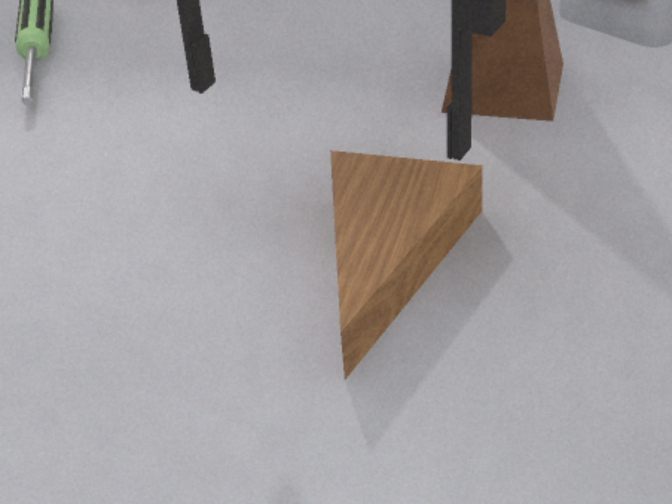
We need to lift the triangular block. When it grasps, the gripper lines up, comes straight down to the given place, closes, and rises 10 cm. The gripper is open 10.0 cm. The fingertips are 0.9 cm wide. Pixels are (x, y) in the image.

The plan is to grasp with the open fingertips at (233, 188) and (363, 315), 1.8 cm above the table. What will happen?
A finger hits the triangular block on the way in.
